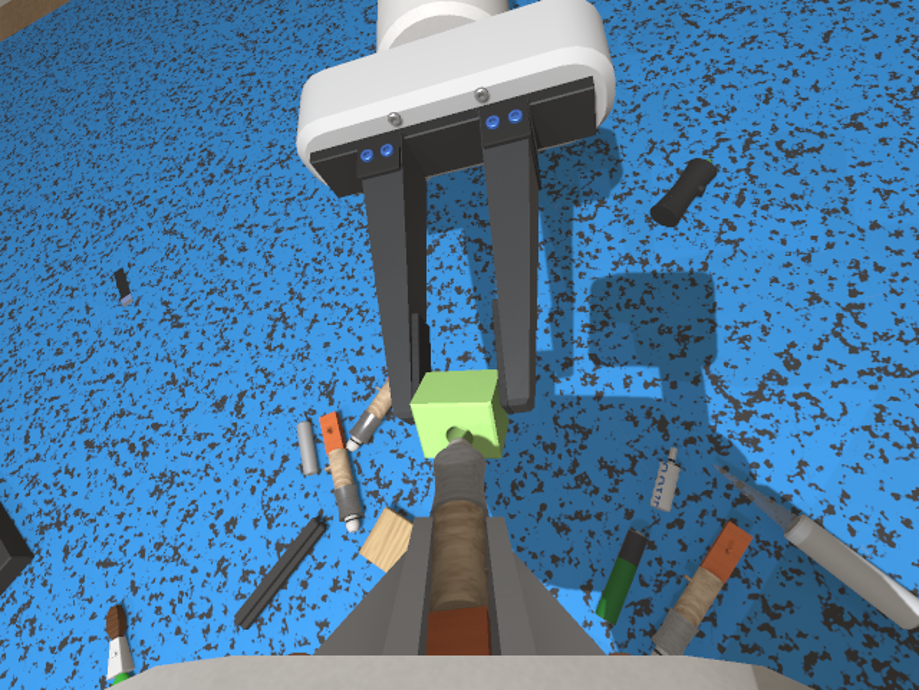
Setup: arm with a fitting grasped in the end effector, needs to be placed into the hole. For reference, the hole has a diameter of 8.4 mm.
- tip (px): (459, 444)
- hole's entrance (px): (459, 437)
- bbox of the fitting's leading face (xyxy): [450, 437, 468, 450]
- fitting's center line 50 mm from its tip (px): (459, 619)
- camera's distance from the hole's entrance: 14.5 cm
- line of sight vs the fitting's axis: 42°
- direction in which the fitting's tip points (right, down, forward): [0.00, -0.50, 0.87]
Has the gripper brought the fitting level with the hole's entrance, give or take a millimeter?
no
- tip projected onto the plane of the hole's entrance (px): (463, 432)
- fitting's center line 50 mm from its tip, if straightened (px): (404, 612)
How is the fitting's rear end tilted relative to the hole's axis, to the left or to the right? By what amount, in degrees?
right, 12°
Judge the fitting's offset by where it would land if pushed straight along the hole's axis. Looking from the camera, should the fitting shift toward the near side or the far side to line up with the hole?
Far side
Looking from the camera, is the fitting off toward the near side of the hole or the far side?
Near side
